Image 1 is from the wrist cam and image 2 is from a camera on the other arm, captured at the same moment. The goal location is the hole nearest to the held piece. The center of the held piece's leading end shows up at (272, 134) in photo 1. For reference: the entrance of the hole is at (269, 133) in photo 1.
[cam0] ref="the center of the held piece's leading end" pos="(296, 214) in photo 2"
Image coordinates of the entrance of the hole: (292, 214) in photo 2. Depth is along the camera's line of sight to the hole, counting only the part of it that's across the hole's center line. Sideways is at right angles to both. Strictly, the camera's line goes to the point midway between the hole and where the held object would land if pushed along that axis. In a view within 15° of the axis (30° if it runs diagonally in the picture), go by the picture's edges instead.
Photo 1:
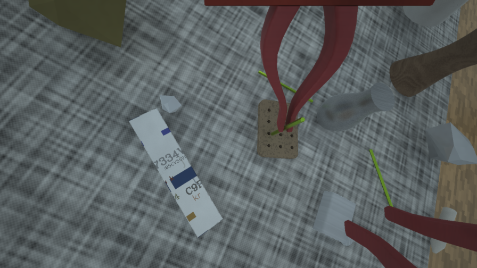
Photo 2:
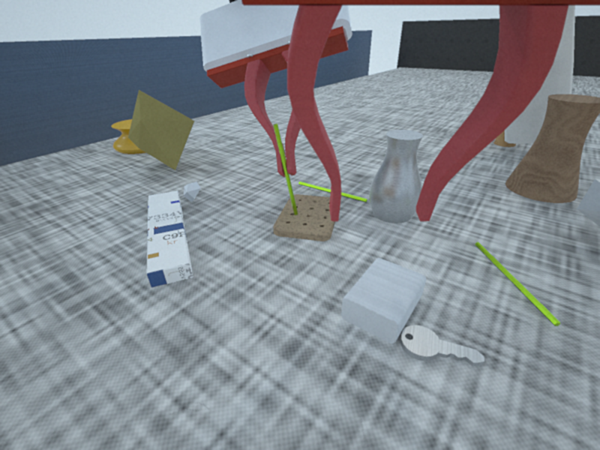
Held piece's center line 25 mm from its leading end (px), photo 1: (279, 130)
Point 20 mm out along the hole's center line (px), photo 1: (277, 129)
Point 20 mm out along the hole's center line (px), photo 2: (291, 192)
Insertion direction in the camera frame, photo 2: [0.02, 0.85, 0.53]
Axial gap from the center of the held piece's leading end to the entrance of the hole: 0 mm
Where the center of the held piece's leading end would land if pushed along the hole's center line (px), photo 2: (296, 215)
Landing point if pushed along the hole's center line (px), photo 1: (271, 134)
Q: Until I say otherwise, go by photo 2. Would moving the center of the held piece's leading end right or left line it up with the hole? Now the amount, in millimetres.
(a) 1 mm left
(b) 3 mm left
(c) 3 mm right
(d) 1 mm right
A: b
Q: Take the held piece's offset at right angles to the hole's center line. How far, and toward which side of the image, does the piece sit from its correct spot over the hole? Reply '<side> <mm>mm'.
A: right 3mm
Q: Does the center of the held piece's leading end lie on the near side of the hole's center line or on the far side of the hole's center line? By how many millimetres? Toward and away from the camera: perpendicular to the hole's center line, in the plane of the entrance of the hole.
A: Near side, 1 mm
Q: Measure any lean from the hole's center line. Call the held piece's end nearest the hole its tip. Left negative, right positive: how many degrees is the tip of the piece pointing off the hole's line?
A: 9.8°
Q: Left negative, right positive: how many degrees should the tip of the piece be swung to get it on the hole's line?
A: -9.8°
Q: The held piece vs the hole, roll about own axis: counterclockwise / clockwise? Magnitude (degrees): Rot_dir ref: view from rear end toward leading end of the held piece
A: Can't tell exactly from this view: probably between 11.0 degrees clockwise and 61.0 degrees counterclockwise. A closer look or another angle would help.
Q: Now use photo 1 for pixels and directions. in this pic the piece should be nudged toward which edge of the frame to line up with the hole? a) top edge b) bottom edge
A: a
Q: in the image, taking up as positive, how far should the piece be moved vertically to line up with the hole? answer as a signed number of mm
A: +2 mm
